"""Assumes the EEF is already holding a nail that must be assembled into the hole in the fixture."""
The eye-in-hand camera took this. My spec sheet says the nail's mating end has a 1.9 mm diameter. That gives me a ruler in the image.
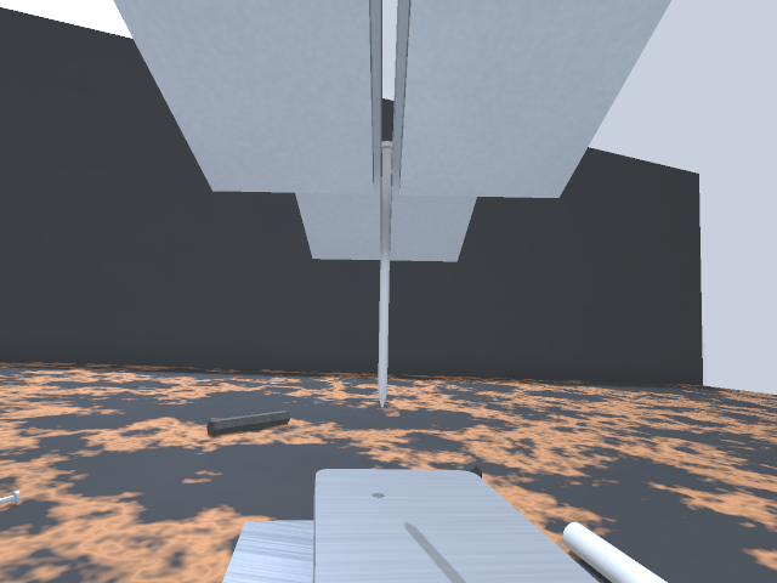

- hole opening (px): (378, 495)
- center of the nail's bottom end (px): (382, 407)
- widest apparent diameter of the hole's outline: 12 px
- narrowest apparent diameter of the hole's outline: 5 px
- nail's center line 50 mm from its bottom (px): (386, 170)
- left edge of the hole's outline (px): (372, 495)
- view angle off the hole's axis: 70°
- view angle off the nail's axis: 76°
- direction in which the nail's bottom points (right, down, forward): [-0.02, 1.00, -0.03]
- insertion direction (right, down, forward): [-0.06, 0.99, -0.11]
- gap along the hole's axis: 17.8 mm
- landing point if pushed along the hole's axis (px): (376, 496)
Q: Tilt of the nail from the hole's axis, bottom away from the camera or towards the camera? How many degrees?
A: away, 4°
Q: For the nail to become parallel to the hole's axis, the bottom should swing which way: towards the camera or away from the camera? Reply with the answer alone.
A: towards
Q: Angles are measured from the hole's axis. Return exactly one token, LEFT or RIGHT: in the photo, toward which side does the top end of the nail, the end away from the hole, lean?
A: LEFT
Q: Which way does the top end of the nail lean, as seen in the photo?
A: Left
